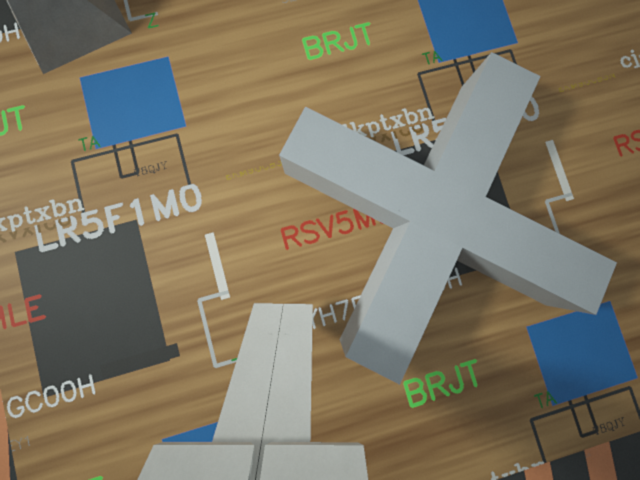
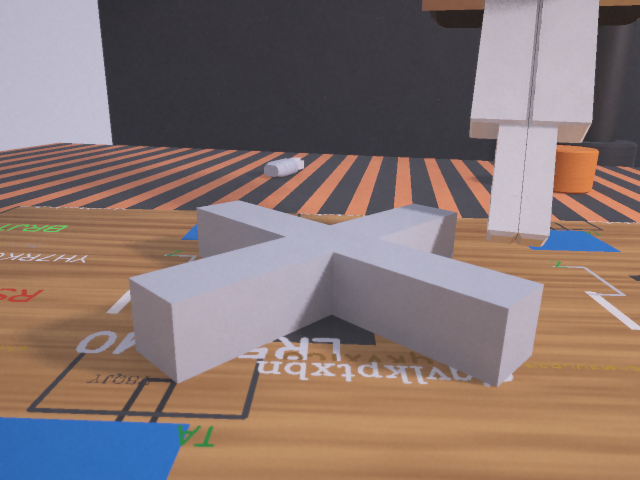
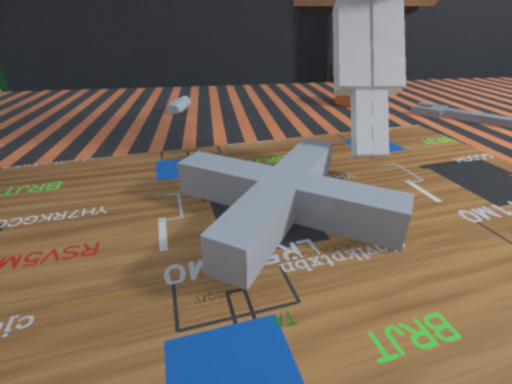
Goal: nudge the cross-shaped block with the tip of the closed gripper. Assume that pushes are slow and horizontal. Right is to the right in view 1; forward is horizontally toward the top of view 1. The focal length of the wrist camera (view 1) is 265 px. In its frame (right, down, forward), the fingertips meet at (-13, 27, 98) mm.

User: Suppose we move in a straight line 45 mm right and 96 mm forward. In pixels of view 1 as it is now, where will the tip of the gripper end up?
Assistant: (399, 70)

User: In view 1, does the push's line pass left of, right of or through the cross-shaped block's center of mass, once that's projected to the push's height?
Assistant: Left of it

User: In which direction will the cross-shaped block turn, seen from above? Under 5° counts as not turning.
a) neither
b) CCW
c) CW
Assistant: c

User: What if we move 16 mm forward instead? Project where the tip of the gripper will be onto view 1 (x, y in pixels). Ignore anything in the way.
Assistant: (284, 271)

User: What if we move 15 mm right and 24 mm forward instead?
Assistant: (323, 249)

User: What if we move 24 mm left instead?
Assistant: (219, 314)

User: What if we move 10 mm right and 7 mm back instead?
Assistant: (311, 331)
